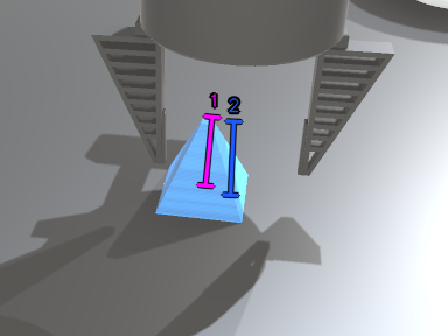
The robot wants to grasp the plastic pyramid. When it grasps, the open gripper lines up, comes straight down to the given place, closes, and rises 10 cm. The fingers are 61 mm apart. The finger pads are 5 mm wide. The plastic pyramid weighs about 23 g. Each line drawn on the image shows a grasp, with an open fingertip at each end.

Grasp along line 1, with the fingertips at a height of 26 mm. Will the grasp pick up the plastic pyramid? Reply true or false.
true
